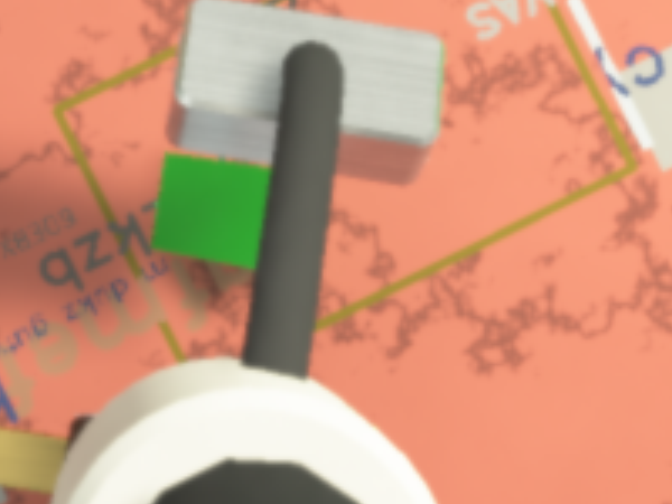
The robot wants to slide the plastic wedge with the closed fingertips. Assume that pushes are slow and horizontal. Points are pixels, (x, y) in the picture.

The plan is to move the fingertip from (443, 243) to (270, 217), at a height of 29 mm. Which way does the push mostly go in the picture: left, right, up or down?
left

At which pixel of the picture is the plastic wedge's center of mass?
(239, 213)

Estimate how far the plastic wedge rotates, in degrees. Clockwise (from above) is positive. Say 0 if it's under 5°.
0
